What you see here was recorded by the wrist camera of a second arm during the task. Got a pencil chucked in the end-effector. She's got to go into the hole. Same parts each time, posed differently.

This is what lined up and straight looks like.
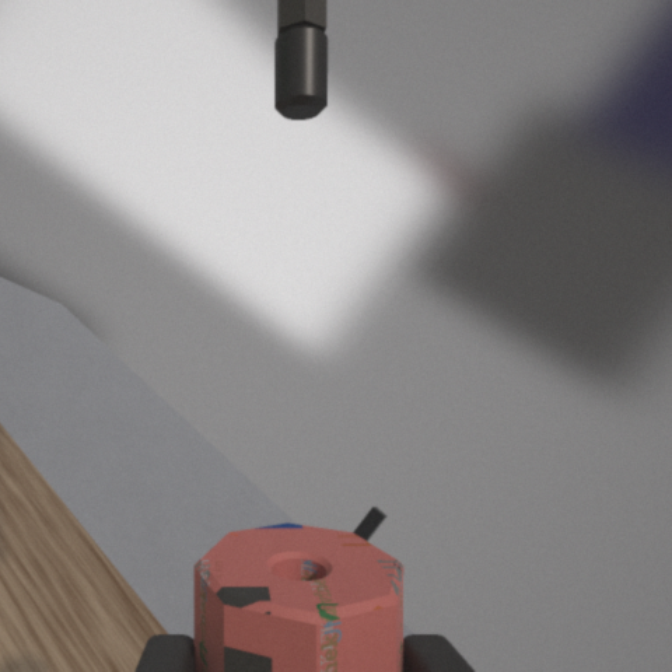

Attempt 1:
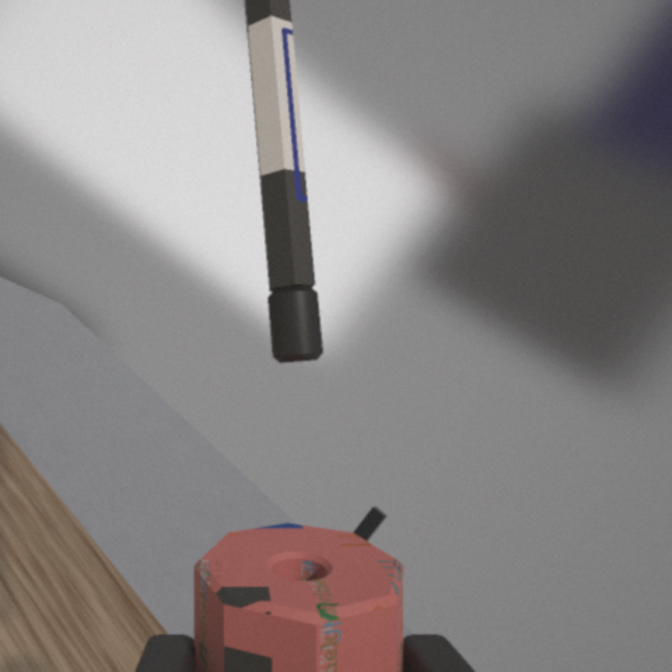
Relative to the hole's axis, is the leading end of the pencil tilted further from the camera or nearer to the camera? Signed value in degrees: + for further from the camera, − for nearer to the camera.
-4
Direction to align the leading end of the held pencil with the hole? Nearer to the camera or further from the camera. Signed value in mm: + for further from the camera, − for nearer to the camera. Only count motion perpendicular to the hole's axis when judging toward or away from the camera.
-1.8
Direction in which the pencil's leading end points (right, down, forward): [0.08, 1.00, -0.06]

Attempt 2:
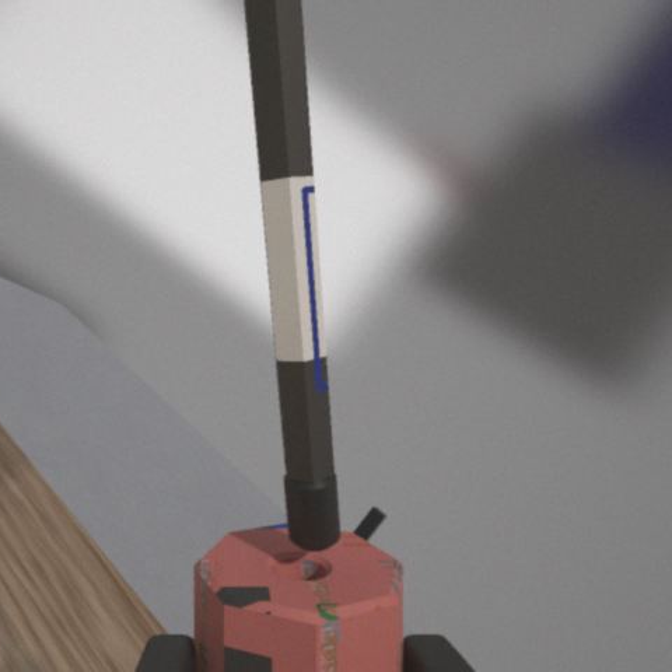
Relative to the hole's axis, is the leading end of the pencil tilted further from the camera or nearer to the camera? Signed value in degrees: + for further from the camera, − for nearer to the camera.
10
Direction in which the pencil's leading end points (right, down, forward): [0.10, 0.98, 0.19]

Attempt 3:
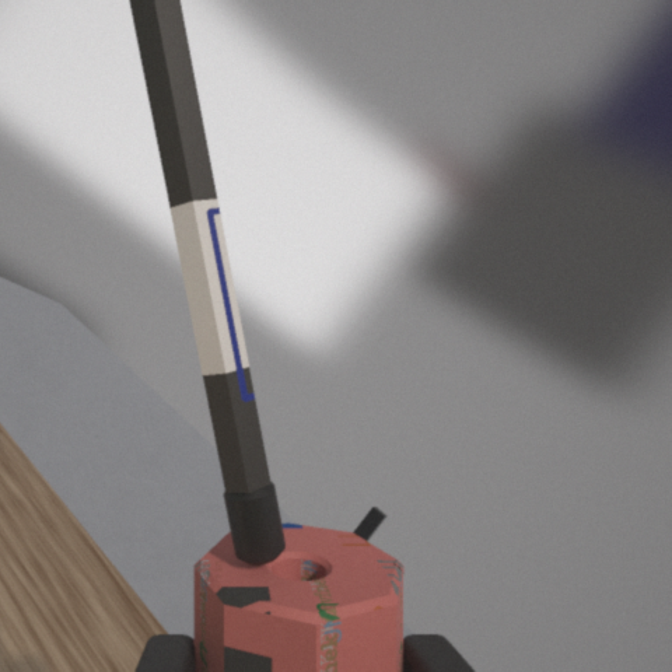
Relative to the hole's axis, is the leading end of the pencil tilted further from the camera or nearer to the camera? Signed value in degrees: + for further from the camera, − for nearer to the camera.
5
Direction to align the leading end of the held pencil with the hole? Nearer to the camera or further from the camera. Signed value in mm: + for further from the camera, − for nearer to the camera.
0.8
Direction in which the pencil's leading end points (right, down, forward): [0.19, 0.98, 0.09]
